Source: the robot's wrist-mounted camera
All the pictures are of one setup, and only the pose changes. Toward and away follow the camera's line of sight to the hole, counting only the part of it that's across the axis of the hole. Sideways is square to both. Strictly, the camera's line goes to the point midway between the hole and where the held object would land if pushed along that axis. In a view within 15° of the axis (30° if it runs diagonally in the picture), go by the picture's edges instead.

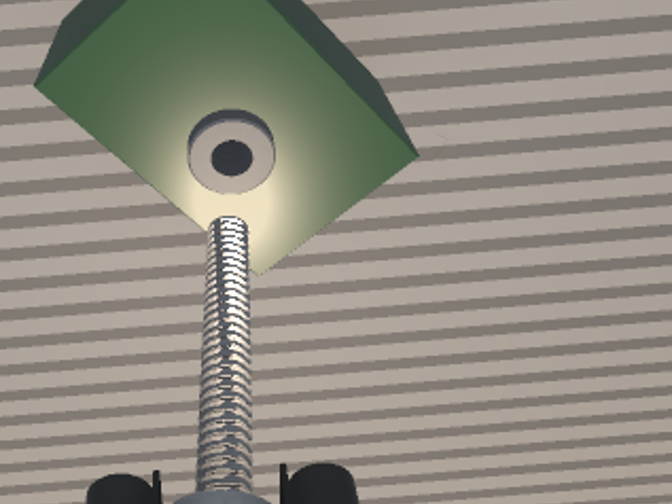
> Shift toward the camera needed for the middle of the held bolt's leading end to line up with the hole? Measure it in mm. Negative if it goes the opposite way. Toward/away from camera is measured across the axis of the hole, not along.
2.3
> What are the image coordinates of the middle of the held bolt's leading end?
[228, 229]
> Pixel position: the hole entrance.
[231, 158]

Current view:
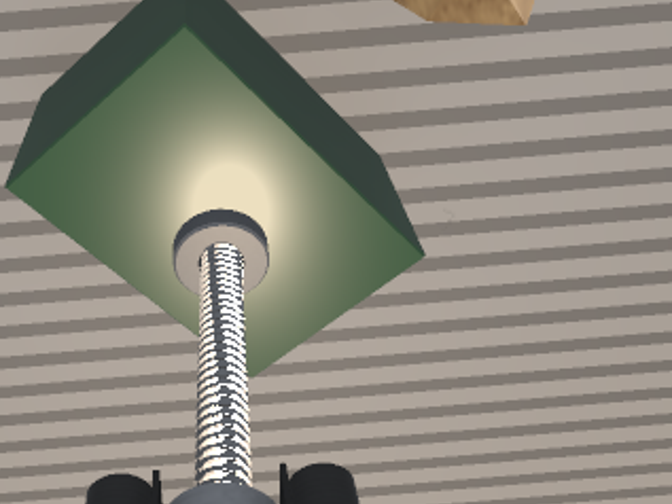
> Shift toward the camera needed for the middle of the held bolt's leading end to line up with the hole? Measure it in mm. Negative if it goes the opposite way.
-1.3
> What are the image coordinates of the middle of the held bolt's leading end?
[221, 257]
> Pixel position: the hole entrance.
[221, 263]

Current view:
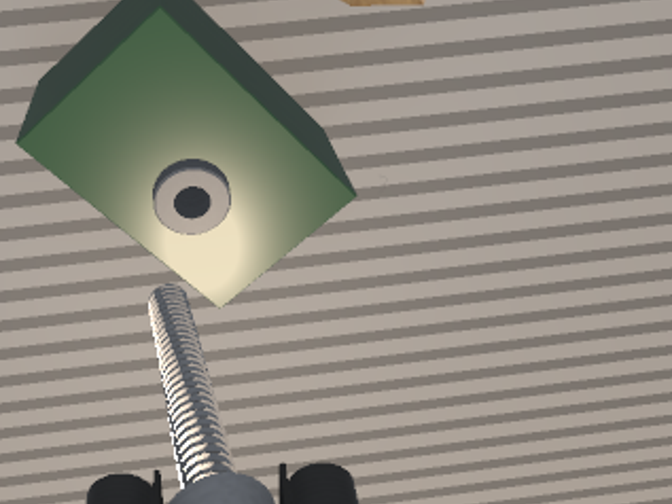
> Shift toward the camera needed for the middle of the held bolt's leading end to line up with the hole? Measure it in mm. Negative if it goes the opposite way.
0.1
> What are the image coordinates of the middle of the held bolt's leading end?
[167, 300]
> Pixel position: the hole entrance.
[192, 202]

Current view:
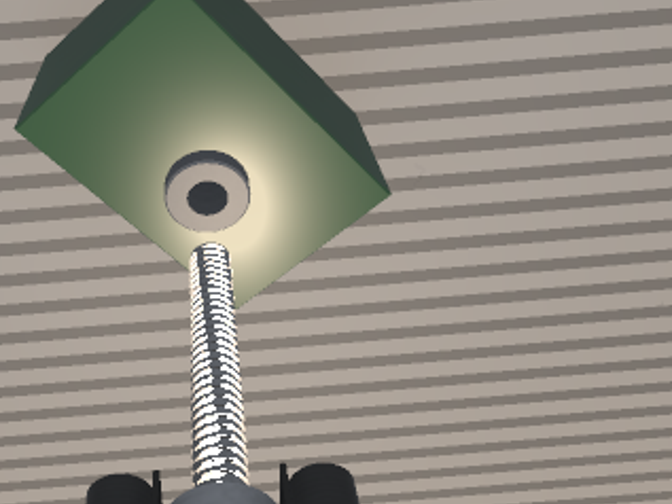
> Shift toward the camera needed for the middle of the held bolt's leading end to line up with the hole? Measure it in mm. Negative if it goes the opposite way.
0.0
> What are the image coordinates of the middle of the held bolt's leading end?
[210, 257]
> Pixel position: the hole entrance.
[207, 198]

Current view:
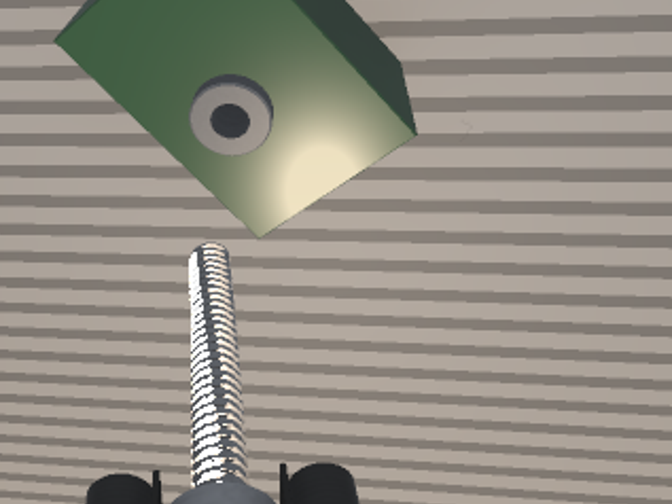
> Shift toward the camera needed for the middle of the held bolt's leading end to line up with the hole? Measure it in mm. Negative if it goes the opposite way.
9.2
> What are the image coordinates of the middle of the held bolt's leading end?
[210, 257]
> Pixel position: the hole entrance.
[230, 121]

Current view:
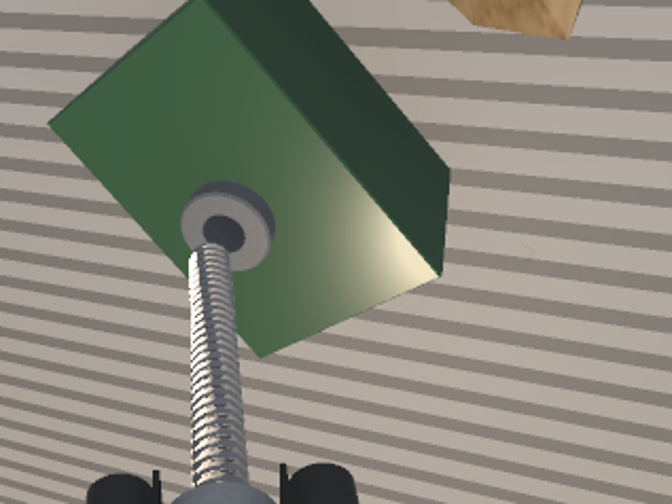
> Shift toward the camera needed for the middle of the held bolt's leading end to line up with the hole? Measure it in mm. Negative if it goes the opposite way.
1.2
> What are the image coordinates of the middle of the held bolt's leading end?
[210, 257]
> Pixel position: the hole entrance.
[223, 234]

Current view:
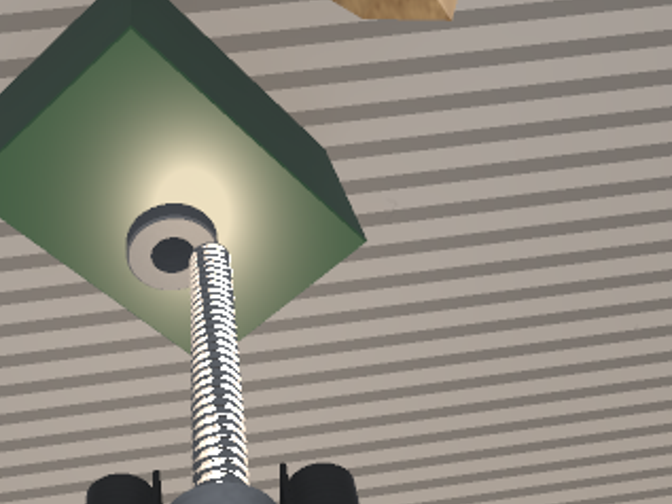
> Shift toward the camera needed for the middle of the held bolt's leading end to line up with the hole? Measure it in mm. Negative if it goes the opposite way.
-2.6
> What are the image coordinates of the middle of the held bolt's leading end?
[210, 257]
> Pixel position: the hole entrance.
[173, 255]

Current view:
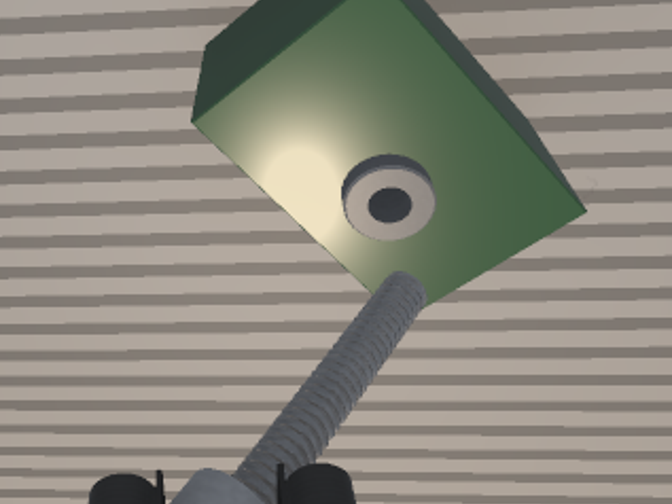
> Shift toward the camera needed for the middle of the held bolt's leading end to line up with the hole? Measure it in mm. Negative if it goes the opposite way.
1.8
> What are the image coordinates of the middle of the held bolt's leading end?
[406, 289]
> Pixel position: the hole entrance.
[389, 205]
